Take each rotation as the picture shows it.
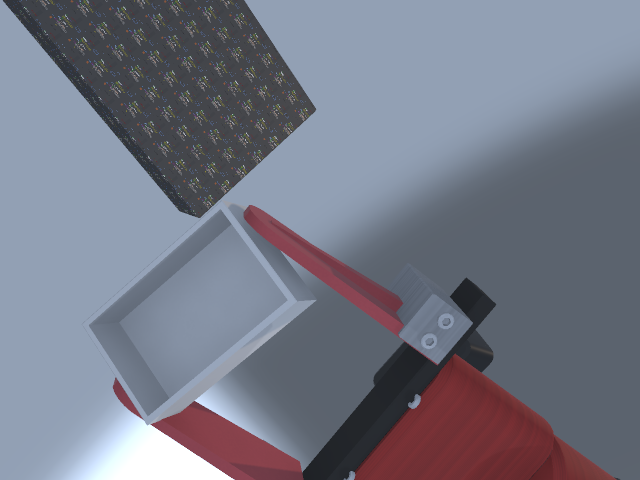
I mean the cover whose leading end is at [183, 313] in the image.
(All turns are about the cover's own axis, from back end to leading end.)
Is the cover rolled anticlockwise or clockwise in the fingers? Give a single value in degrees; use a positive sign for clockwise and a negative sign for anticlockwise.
+12
